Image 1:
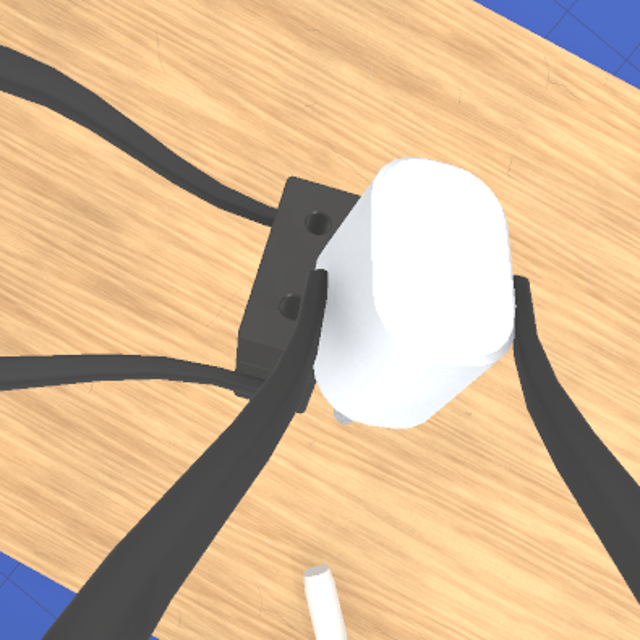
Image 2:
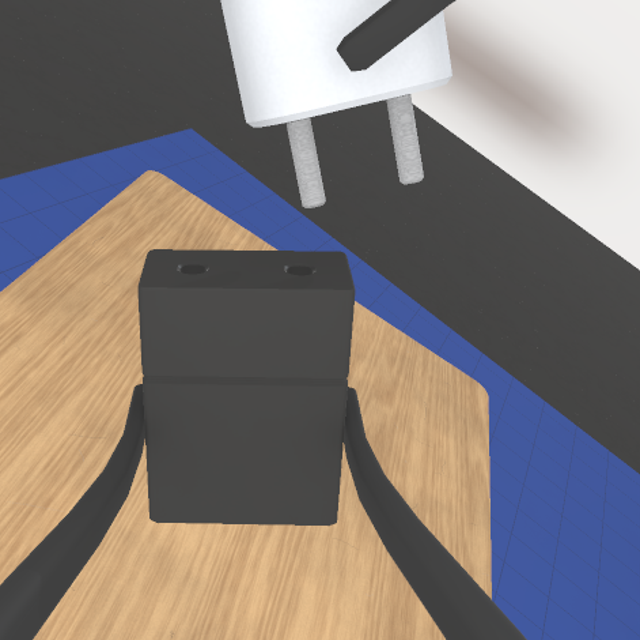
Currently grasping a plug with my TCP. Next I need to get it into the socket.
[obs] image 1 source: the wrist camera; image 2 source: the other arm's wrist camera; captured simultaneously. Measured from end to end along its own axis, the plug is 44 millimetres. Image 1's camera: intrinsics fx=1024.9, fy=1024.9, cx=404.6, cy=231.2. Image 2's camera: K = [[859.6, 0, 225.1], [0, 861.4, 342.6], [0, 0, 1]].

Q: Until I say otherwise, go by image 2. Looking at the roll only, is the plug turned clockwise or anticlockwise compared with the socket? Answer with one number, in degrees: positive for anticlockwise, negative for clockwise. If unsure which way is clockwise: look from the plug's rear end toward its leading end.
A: 12.2
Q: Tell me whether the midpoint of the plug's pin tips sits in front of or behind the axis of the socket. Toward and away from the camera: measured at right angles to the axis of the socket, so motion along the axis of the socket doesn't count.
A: behind
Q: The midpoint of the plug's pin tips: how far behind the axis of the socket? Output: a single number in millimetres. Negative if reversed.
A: 14
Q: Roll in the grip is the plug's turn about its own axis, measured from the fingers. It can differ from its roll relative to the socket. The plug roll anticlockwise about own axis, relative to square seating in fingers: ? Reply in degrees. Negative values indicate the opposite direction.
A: 3.9
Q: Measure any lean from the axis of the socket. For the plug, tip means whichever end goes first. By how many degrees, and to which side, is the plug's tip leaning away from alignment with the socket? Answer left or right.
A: 13.8 degrees, right
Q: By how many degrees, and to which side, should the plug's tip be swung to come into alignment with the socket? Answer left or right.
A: 13.8 degrees, left
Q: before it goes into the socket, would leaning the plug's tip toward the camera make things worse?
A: yes
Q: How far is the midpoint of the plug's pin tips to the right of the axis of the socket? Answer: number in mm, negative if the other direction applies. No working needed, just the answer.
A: 20
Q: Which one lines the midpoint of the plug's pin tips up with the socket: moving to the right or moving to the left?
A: left
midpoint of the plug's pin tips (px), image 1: (343, 366)
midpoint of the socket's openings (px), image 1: (306, 264)
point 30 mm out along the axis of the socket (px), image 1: (320, 205)
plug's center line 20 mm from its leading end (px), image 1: (385, 320)
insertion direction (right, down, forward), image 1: [-0.17, 0.38, 0.91]
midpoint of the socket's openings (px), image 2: (246, 268)
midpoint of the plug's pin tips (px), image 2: (363, 194)
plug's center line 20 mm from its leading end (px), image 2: (344, 83)
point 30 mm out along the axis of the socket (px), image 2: (248, 96)
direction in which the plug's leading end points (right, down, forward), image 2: [0.22, 0.94, 0.26]
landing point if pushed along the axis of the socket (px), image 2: (359, 244)
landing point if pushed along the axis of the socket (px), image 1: (337, 379)
